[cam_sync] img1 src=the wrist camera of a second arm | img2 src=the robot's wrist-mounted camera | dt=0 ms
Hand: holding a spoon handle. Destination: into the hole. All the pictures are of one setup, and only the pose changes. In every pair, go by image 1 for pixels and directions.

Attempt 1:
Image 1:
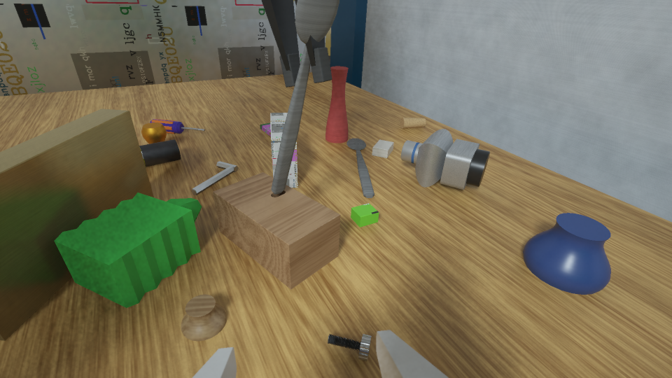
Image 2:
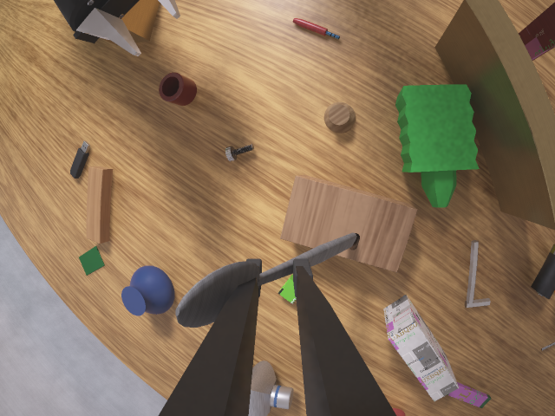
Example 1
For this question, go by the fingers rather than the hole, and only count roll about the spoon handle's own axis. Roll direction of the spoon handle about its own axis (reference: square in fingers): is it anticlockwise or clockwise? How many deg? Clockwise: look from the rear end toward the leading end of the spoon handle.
Clockwise, 26°
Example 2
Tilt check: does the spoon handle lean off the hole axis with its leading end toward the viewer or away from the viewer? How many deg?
Away, 14°
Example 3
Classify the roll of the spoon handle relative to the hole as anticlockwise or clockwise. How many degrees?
Clockwise, 10°
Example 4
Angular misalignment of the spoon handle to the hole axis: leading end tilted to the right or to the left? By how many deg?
Left, 11°
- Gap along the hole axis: 0.0028 m

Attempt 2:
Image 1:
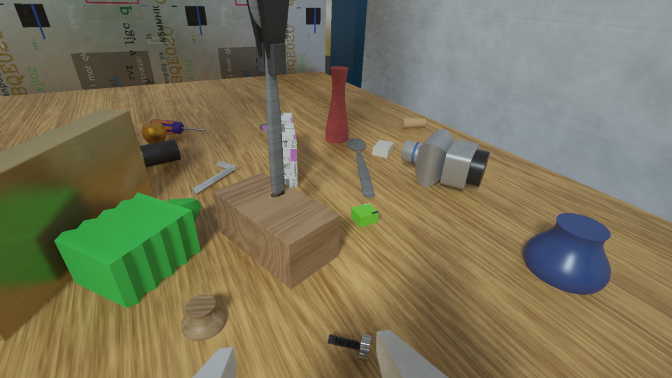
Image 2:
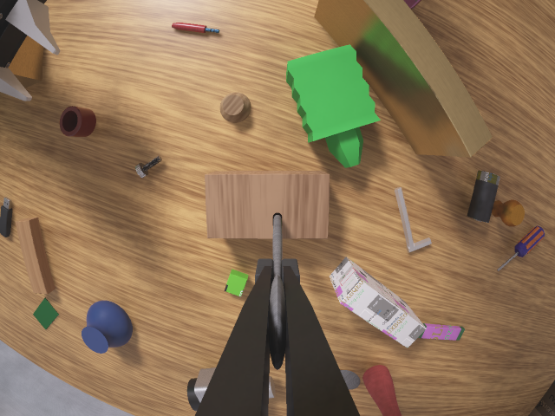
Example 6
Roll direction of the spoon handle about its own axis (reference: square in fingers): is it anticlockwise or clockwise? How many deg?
0°
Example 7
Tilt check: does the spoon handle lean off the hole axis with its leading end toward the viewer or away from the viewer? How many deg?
0°
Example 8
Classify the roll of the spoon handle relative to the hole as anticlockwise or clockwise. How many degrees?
0°
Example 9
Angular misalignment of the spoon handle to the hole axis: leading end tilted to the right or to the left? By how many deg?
0°
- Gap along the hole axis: 0.0005 m

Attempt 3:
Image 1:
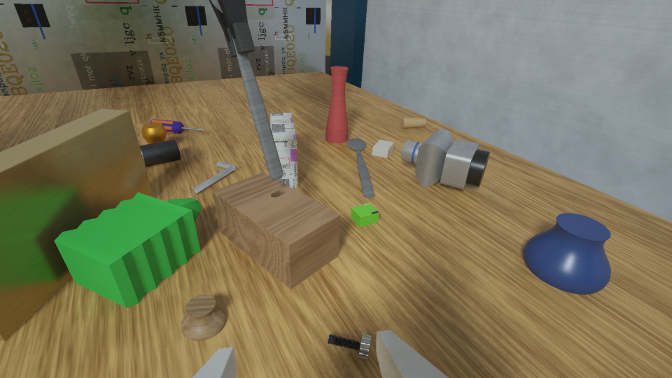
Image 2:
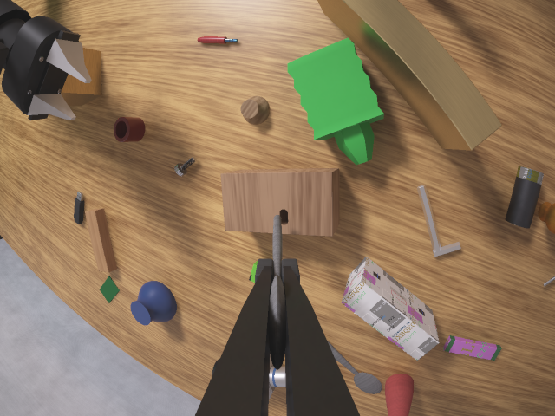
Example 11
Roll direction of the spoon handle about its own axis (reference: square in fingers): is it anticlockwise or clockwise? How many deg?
0°
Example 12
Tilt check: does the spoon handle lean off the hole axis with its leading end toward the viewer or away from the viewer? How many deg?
Toward, 15°
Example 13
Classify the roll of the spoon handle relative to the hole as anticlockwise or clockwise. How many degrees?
Clockwise, 2°
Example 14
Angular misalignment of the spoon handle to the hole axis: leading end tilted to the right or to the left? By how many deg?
Right, 12°
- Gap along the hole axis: 0.0141 m

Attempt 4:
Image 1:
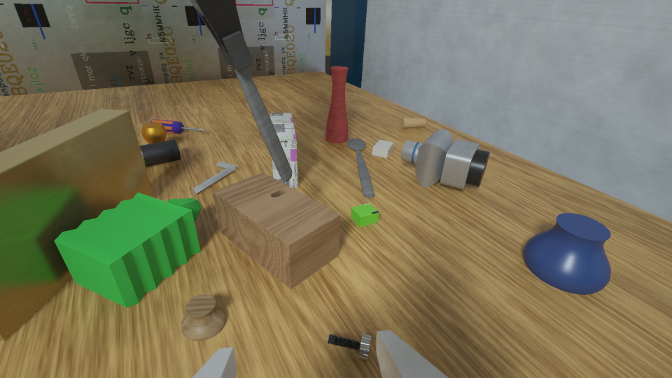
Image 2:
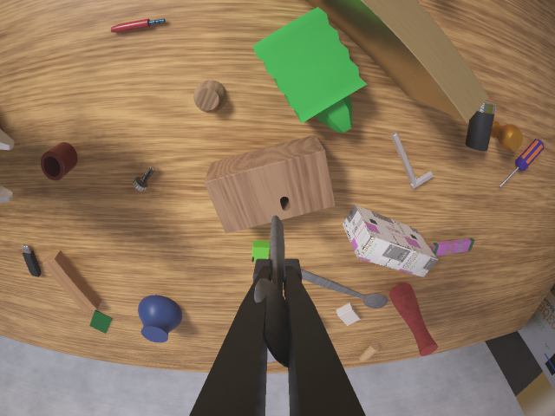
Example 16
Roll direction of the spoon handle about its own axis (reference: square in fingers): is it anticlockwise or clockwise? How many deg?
Anticlockwise, 30°
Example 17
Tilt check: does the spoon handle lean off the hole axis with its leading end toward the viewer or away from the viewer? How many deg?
Away, 12°
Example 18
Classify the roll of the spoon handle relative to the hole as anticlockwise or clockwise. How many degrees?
Anticlockwise, 15°
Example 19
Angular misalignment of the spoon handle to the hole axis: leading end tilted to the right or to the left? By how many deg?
Right, 16°
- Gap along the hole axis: 0.0164 m

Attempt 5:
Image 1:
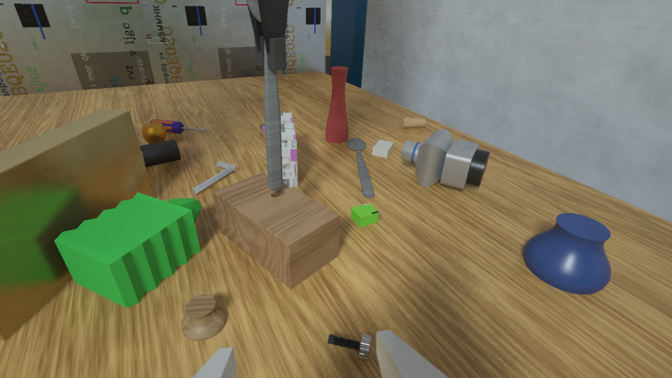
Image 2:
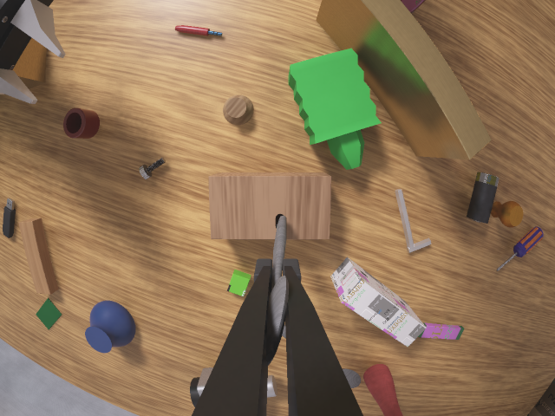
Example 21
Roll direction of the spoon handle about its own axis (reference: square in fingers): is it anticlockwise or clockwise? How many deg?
Clockwise, 18°
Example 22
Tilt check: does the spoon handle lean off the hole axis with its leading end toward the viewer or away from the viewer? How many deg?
Away, 2°
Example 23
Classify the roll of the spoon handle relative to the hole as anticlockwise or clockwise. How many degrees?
Clockwise, 18°
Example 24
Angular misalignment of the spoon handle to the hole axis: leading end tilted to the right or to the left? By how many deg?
Left, 1°
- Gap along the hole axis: 0.0045 m

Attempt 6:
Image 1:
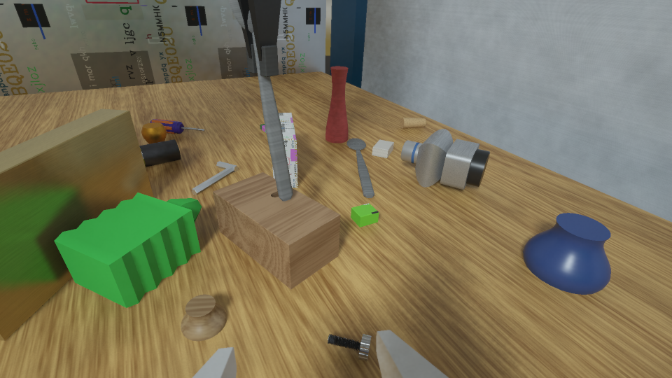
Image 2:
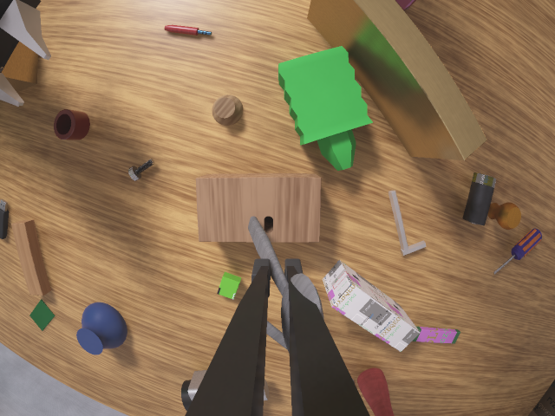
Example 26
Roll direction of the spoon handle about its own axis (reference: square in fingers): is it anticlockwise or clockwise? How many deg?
Clockwise, 14°
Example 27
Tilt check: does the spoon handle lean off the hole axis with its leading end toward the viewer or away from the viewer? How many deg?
Toward, 8°
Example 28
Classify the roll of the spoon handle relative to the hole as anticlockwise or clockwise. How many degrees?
Clockwise, 14°
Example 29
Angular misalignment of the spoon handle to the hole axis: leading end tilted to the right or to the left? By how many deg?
Right, 7°
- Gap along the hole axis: 0.0006 m
